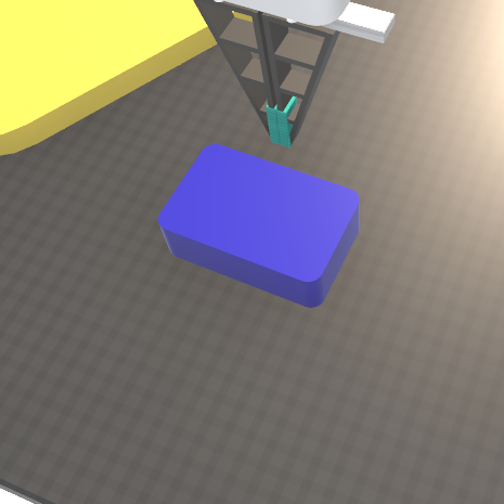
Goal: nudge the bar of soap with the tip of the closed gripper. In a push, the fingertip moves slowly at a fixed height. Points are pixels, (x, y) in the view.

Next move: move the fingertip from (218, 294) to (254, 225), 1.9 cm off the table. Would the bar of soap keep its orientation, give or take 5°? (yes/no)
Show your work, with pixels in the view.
In the view, it goes mostly up.
The center of mass is at (261, 223). Projected to the push's height, it's at (260, 215).
The push's line passes through the center of mass.
Pushing up, through the center of mass, slides it with almost no turn.
Answer: yes
